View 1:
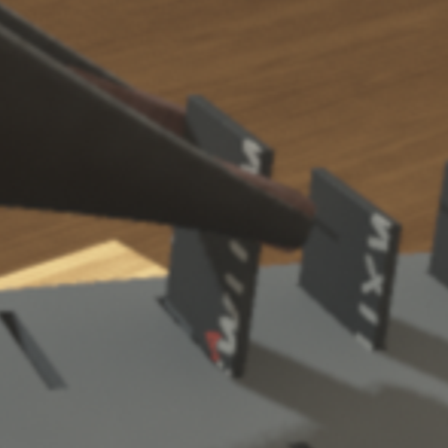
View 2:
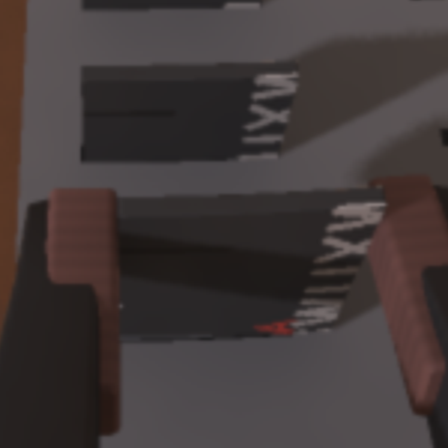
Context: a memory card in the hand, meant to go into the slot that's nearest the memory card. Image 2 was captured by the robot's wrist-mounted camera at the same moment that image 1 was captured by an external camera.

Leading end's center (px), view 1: [202, 340]
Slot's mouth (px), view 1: [193, 331]
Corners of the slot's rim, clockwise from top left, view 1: [153, 297], [169, 295], [236, 367], [219, 369]
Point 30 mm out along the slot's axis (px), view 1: [210, 128]
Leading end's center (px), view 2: [223, 329]
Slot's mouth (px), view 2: [190, 330]
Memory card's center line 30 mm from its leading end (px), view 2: [251, 212]
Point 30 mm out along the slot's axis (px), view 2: [212, 224]
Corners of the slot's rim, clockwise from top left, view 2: [80, 321], [297, 314], [299, 334], [80, 342]
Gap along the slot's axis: 0.2 mm
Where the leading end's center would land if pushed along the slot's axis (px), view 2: [223, 330]
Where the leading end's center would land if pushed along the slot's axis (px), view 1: [202, 342]
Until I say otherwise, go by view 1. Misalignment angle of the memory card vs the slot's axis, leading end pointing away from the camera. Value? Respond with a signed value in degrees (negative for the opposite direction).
-1.0
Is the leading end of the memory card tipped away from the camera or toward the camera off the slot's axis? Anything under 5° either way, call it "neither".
neither
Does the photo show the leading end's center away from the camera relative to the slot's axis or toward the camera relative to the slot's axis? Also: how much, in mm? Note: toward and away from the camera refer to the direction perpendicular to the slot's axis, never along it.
Toward, 3.4 mm
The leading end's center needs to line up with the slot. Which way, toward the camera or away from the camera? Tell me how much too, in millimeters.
Away, 3.4 mm
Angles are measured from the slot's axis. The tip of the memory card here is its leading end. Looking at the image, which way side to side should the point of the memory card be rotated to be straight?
Right
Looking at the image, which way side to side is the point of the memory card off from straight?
Left
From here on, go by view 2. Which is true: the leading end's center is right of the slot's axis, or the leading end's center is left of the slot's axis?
Right
